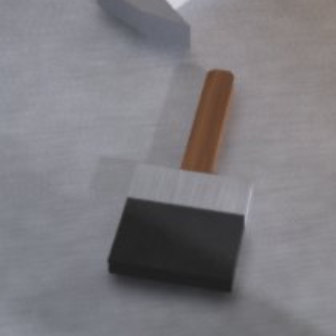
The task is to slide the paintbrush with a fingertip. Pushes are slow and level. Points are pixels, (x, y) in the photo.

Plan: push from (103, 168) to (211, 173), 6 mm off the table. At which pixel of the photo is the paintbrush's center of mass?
(191, 192)

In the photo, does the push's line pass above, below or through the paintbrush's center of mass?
Above it

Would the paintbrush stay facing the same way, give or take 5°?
No
